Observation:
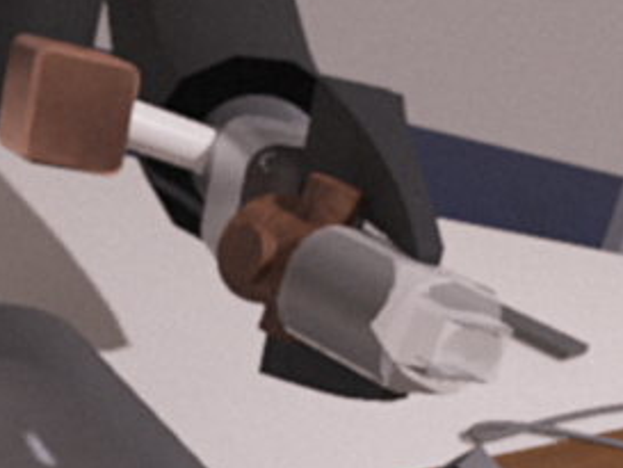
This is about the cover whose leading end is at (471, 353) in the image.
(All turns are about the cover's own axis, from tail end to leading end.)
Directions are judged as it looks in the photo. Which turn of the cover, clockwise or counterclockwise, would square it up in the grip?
counterclockwise
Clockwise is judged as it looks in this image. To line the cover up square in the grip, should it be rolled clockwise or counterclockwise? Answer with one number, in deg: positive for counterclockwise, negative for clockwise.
9
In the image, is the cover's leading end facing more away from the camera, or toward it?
toward
